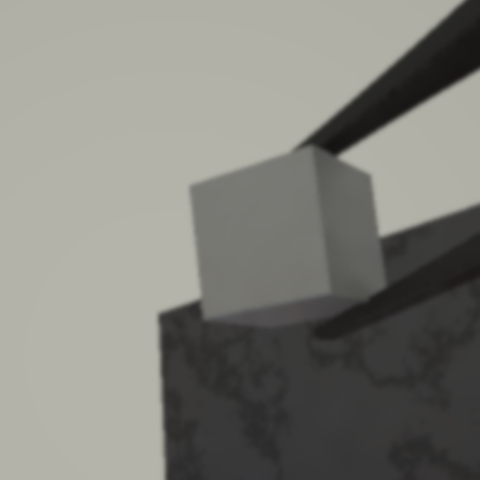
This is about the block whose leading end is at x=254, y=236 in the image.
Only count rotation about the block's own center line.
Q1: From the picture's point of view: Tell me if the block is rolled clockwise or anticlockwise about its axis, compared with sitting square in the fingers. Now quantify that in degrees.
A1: 18° clockwise

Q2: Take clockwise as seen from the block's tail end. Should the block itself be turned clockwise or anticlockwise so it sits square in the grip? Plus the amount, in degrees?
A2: 18° clockwise
